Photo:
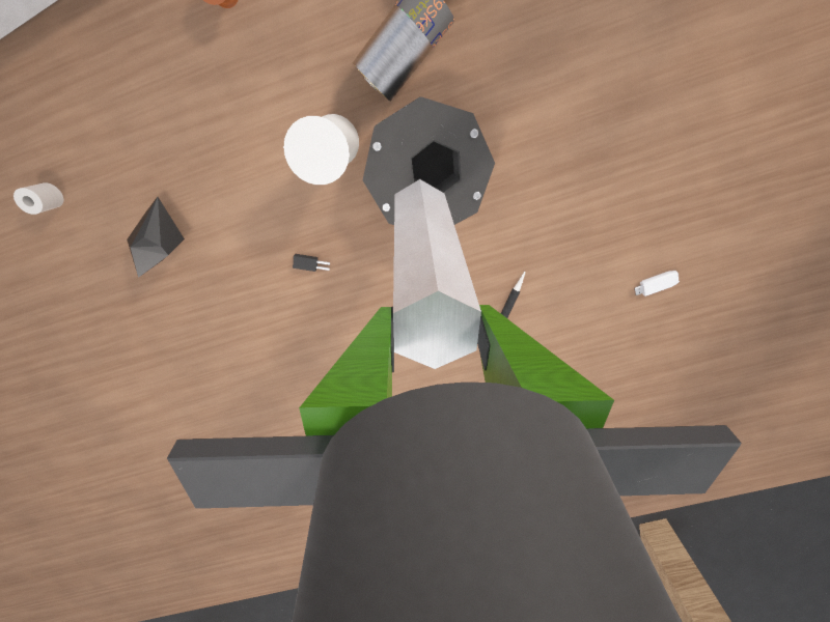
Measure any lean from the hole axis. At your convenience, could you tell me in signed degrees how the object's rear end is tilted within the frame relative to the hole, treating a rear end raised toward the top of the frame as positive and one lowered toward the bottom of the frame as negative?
-6.4°
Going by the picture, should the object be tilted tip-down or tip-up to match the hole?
tip-down
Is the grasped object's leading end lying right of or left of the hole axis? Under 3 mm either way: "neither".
left
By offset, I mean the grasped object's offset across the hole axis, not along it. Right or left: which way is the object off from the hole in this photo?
It's off to the left.
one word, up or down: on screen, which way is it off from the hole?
down
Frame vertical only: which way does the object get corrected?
Toward the top
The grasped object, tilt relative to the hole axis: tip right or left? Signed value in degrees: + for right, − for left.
-0.6
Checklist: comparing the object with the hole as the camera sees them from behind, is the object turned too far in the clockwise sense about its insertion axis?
Yes
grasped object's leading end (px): [419, 207]
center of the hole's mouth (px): [436, 169]
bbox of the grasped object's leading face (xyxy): [395, 181, 444, 232]
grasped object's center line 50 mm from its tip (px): [424, 240]
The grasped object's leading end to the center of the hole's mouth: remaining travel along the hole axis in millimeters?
Can't tell exactly when looking along the axis: probably 14 to 44 mm. A look from the side would help.
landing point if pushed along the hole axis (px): [417, 197]
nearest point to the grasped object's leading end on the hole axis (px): [439, 177]
